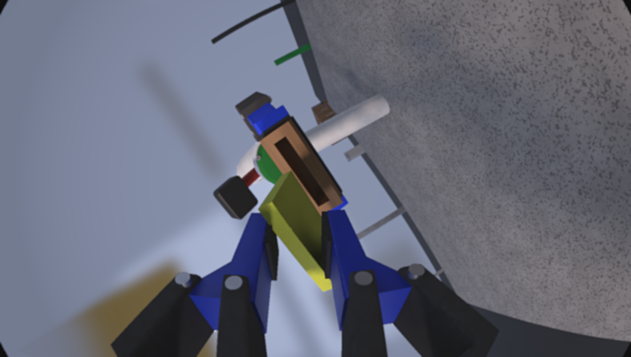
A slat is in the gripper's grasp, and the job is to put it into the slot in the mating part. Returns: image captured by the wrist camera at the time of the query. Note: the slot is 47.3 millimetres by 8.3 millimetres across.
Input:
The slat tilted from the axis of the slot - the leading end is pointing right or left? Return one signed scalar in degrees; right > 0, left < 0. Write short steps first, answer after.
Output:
Leading end at [309, 208]
30 mm back along its center line: [302, 240]
If it were straight, that would be at [308, 241]
The difference has a component of 5.8 px left
At about 2.46 px/mm, that's 5.8 / 2.46 = 2.4 mm
Its back end leans asin(2.4 / 30) = 5° that way, so its leading end points right
Final answer: 5

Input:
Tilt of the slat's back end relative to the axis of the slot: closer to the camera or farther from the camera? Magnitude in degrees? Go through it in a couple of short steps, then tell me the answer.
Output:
If it were straight, the slat would be seen about 27° from end-on
It's seen about 26° from end-on
Its back end leans 27 - 26 = 1° closer to the camera, so its leading end points farther from the camera
Final answer: Closer, 1°

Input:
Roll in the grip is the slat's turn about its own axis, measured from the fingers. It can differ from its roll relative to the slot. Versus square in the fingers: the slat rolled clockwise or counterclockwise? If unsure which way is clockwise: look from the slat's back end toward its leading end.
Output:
Counterclockwise

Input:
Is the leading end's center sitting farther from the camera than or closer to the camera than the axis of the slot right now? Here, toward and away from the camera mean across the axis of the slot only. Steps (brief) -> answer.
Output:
Leading end at [309, 208], slot at [302, 173]
Gap along the axis ≈ 19.0 mm
Pushed straight in, it lands at [309, 194]
Its miss has a component of 20.3 px farther from the camera
Scale that way ≈ 1.57 px/mm
Offset = 20.3 / 1.57 = 12.9 mm
Final answer: Farther
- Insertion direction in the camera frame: [-0.01, -0.33, 0.94]
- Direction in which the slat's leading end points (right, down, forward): [0.06, -0.31, 0.95]
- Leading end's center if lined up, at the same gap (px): [301, 184]
